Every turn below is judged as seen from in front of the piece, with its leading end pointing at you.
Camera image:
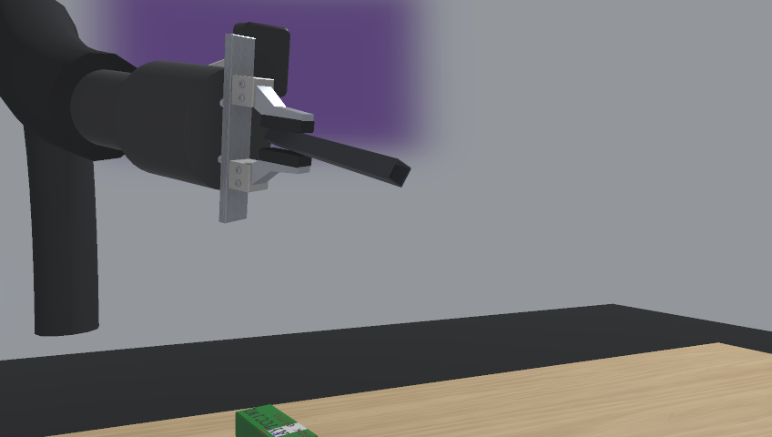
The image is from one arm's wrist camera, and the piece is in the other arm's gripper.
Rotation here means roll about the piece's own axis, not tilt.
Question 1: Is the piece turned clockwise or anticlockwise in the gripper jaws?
clockwise
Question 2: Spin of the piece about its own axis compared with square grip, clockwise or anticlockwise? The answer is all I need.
clockwise
